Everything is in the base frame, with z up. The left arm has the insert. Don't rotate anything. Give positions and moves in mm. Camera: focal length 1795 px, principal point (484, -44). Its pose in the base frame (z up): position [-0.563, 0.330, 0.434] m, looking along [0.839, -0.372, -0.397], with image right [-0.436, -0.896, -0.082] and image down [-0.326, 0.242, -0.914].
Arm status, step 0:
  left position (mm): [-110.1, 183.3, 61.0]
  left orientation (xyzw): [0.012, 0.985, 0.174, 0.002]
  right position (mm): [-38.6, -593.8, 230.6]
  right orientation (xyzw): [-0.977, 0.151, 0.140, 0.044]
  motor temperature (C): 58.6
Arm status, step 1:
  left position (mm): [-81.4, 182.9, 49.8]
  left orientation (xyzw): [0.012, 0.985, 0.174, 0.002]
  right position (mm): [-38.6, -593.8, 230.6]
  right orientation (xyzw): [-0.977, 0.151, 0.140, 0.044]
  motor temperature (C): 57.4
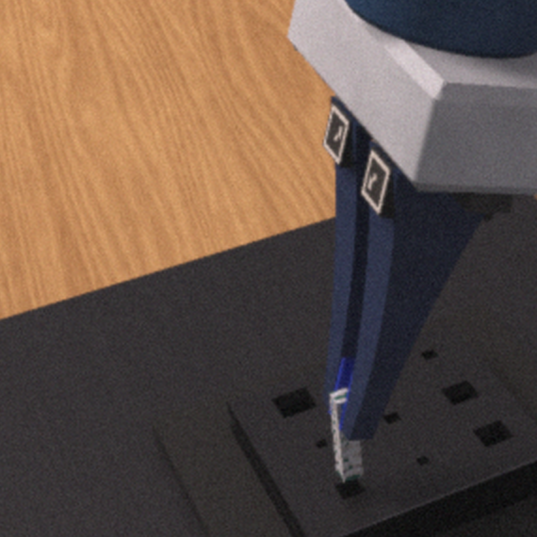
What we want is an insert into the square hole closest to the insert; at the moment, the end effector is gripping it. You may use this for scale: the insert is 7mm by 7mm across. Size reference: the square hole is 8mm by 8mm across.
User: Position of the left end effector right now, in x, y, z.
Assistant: [-81.4, 182.9, 49.8]
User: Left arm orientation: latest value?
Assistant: [0.012, 0.985, 0.174, 0.002]
